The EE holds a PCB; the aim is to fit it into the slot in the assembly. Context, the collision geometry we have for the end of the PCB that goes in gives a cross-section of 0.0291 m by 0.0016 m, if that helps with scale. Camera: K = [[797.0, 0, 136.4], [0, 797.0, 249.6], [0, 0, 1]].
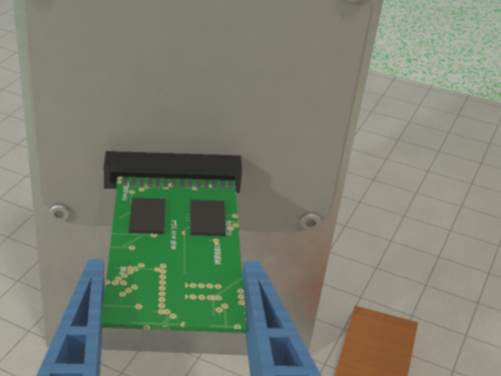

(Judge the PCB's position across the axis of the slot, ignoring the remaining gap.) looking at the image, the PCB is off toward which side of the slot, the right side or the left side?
the right side
